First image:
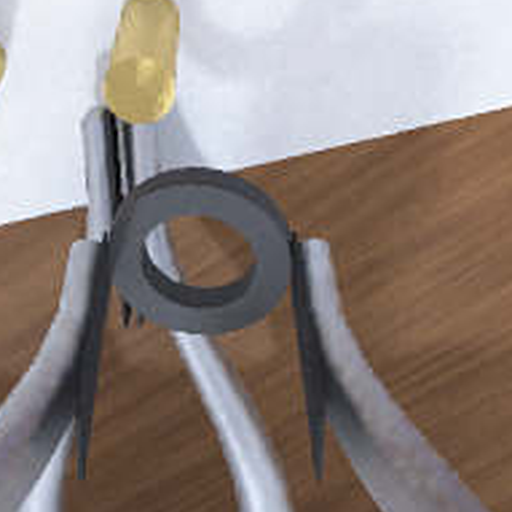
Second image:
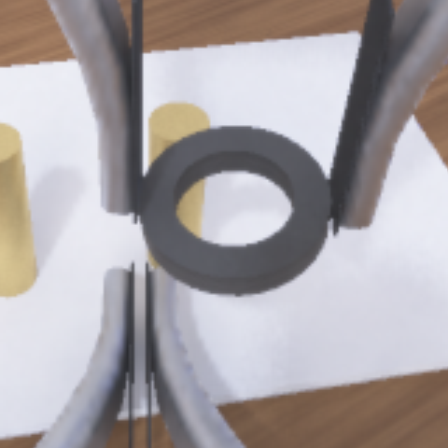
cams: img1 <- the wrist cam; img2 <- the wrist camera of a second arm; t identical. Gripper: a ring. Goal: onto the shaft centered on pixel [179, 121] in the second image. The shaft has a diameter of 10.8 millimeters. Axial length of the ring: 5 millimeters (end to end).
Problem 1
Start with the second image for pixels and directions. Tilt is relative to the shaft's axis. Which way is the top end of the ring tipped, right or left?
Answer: It's tipped left.
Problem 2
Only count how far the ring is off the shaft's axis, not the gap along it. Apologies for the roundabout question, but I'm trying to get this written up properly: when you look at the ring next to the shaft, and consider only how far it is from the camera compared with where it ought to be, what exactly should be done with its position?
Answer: Move it farther from the camera
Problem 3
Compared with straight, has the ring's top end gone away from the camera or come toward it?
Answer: Toward
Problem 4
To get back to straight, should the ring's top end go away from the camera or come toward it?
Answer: Away
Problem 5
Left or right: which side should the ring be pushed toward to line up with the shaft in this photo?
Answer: left
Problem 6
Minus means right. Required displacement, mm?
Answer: 10 mm
